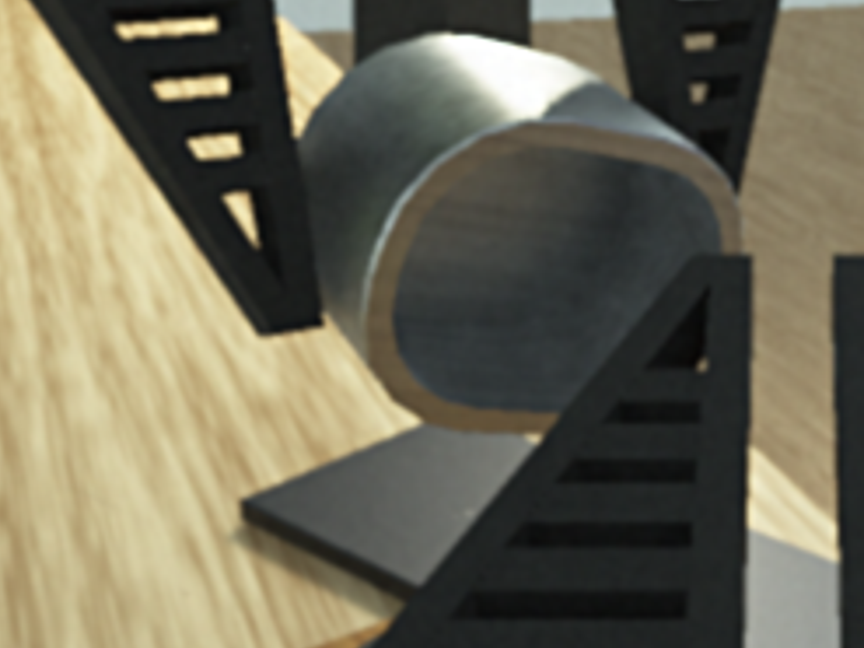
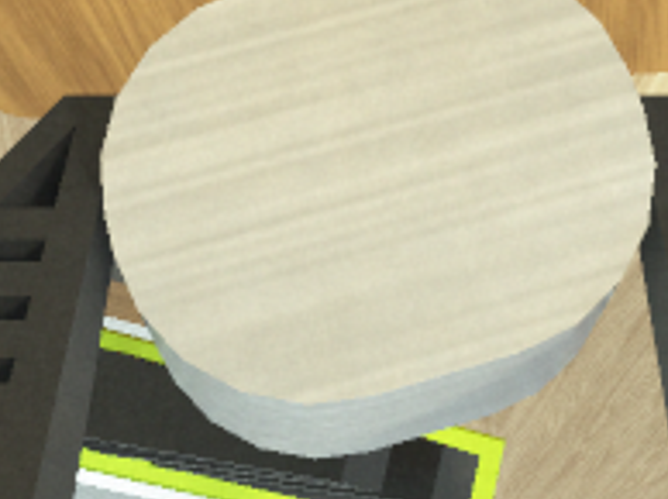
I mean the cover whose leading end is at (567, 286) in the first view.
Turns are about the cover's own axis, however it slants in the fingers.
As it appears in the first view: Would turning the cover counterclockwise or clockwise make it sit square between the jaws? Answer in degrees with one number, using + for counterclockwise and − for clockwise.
+17
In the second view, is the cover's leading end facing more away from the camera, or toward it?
away
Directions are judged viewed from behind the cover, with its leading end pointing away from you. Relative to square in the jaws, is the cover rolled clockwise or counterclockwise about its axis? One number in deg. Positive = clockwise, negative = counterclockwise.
-17
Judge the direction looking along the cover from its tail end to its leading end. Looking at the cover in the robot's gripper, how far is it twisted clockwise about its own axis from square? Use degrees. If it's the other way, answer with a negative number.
-17
